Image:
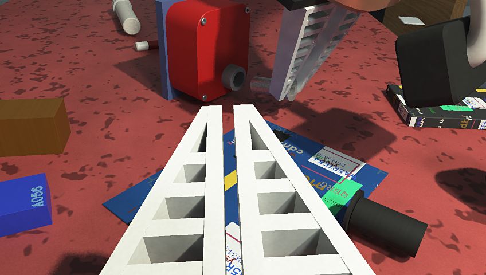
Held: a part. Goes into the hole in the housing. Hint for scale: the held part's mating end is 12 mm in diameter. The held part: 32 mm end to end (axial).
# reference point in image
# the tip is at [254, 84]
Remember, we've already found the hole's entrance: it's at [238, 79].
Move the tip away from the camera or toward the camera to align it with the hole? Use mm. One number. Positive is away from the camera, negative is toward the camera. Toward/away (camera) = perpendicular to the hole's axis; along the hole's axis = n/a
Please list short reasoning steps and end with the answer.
Tip at [254, 84], hole at [238, 79]
Gap along the axis ≈ 16.0 mm
Pushed straight in, it lands at [238, 78]
Its miss has a component of 0.6 px toward the camera
Scale that way ≈ 0.77 px/mm
Offset = 0.6 / 0.77 = 0.8 mm
=> 0.8
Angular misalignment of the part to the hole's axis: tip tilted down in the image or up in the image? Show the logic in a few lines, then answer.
Tip at [254, 84]
30 mm back along its center line: [290, 89]
If it were straight, that would be at [287, 97]
The difference has a component of 8.1 px up in the image
At about 1.44 px/mm, that's 8.1 / 1.44 = 5.6 mm
Its tail end leans asin(5.6 / 30) = 11° that way, so its tip points down in the image
=> Down
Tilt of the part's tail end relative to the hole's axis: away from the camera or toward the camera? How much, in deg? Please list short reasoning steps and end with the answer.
If it were straight, the part would be seen about 56° from end-on
It's seen about 58° from end-on
Its tail end leans 58 - 56 = 2° away from the camera, so its tip points toward the camera
=> Away, 2°
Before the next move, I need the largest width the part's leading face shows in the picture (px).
16 px
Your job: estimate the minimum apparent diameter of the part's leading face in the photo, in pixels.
8 px
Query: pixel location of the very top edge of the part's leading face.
[256, 76]
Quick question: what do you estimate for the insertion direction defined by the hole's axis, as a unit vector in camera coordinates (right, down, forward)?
[-0.76, -0.37, 0.53]
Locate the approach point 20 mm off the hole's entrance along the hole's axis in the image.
[259, 87]
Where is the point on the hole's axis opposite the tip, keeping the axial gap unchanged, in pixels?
[254, 85]
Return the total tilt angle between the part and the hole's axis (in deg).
11°
